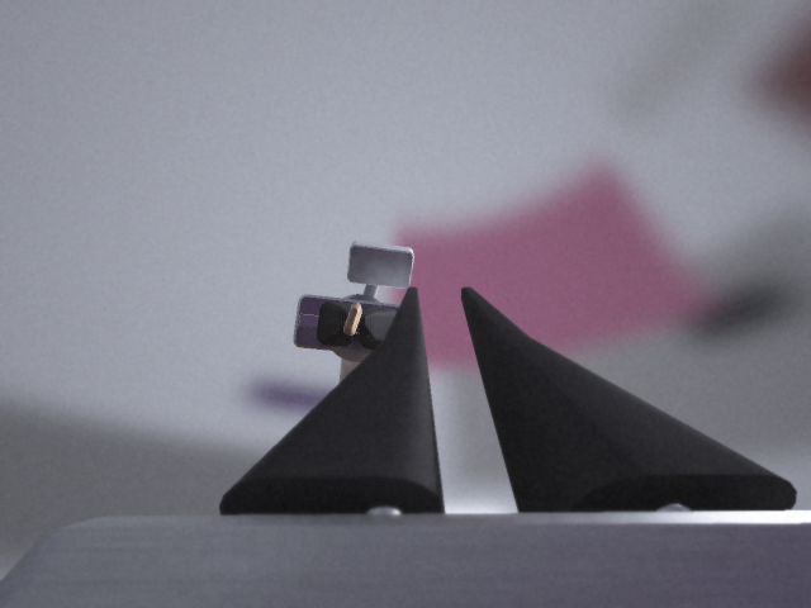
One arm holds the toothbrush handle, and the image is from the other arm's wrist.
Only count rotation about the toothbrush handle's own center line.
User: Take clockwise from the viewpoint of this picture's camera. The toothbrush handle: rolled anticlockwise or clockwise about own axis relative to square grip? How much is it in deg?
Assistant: clockwise, 13°

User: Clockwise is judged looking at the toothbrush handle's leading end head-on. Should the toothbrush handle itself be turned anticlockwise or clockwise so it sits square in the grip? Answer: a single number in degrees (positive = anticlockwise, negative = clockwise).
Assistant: 13
